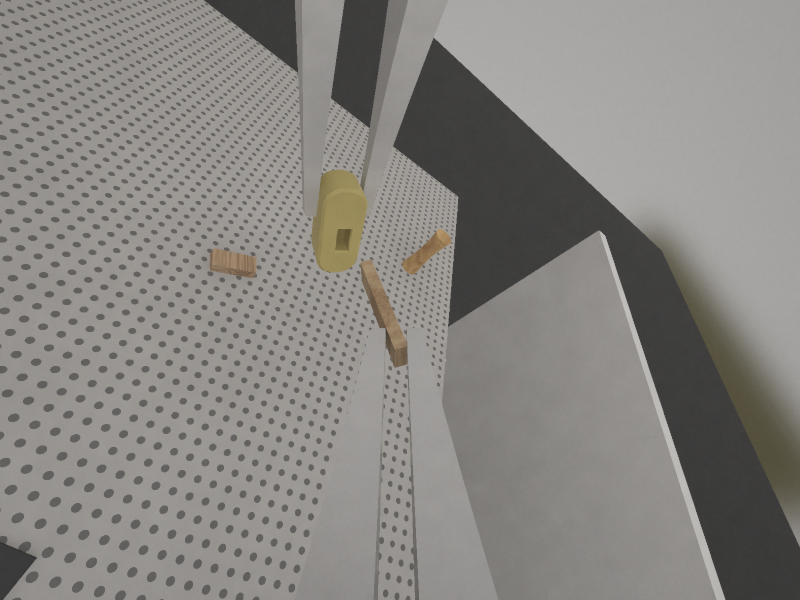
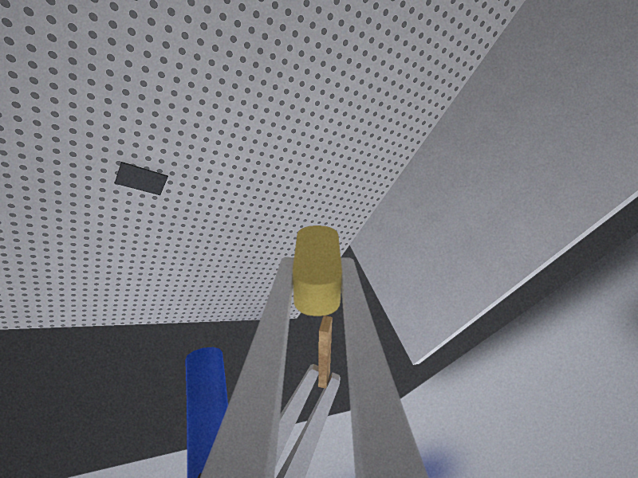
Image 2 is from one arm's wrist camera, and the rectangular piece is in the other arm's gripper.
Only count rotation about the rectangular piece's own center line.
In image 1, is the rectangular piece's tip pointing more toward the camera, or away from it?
Away

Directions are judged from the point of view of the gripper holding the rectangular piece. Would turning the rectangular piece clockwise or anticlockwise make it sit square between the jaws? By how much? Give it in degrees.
Anticlockwise, 1 deg
